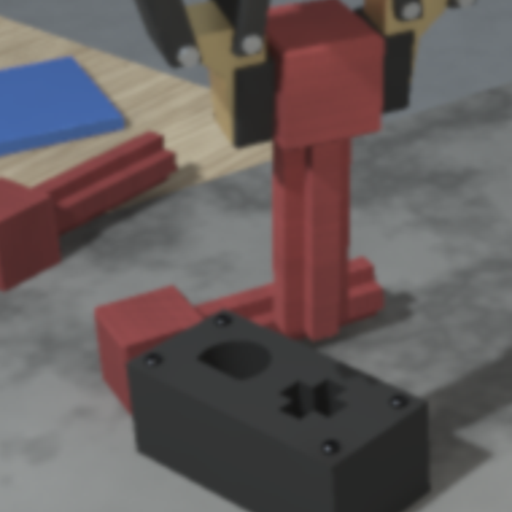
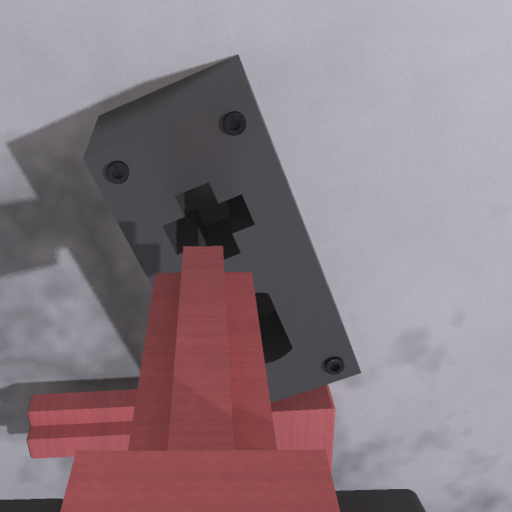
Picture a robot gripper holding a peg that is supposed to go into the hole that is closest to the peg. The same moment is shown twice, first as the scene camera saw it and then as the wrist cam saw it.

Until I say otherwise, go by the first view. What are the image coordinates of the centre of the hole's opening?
(313, 398)
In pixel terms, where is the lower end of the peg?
(310, 320)
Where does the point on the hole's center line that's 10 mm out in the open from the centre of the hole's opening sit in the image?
(311, 367)
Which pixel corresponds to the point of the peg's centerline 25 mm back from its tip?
(311, 240)
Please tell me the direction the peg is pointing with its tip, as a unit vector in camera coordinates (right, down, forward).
[-0.06, 0.86, 0.51]
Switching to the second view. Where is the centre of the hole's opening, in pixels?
(208, 225)
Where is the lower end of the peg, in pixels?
(204, 288)
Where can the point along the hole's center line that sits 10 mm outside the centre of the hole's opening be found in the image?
(210, 246)
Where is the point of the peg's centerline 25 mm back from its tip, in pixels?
(203, 360)
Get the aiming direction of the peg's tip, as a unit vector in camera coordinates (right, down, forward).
[0.03, -0.42, 0.91]
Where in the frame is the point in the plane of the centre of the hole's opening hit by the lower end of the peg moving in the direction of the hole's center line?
(200, 234)
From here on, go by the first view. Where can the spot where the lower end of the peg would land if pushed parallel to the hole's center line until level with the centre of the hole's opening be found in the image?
(315, 393)
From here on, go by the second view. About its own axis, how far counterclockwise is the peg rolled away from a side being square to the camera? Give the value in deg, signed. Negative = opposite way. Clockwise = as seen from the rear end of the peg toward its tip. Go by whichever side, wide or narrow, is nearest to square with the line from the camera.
1.3
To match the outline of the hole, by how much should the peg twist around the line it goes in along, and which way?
Anticlockwise, 21.9°.
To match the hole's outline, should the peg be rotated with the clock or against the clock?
against
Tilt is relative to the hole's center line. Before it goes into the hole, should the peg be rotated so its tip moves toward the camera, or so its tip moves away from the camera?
It should be rotated so its tip moves toward the camera.
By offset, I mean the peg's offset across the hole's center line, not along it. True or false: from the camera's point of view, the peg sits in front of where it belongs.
False
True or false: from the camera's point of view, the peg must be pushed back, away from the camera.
False
